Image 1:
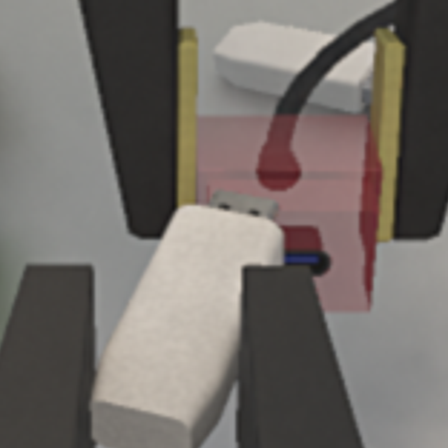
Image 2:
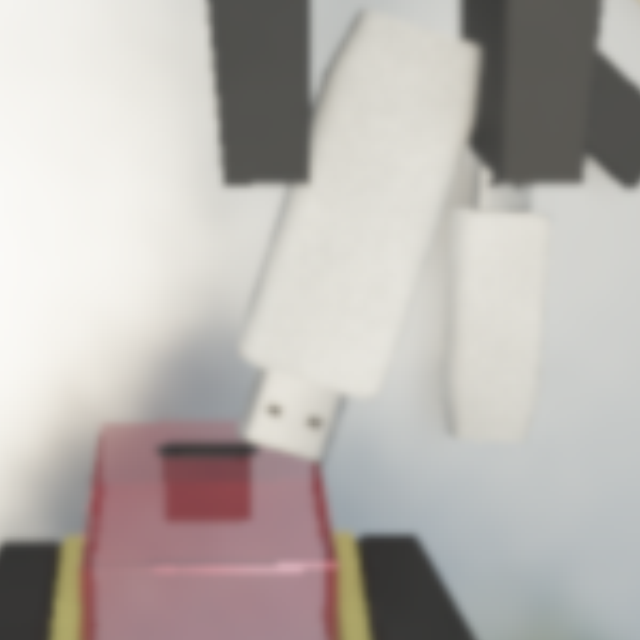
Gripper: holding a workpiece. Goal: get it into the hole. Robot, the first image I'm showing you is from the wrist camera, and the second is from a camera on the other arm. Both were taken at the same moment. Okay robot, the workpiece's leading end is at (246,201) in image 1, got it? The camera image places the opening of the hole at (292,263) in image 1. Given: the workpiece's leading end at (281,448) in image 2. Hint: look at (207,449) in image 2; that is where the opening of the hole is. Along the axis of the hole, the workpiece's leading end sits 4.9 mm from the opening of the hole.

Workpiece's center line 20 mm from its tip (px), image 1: (195,311)
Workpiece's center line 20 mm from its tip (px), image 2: (353,230)
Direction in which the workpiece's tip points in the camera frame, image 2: [-0.30, 0.92, 0.23]
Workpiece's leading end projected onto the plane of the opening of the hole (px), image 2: (280,500)
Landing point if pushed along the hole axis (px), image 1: (244,181)
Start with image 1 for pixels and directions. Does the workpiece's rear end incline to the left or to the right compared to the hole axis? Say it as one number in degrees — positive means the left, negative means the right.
20
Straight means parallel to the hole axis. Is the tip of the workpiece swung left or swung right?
It's swung right.
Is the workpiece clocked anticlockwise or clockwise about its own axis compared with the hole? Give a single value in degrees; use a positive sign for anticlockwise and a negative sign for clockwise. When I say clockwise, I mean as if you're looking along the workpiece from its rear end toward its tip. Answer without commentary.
0
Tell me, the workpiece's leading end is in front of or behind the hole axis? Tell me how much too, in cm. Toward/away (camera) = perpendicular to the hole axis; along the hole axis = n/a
In front, 1.28 cm
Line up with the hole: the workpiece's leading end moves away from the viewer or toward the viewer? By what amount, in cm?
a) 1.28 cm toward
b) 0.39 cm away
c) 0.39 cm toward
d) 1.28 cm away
d
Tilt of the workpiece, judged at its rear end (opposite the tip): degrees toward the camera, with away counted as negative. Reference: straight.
-6°
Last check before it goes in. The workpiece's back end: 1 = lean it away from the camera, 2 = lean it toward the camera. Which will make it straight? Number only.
2
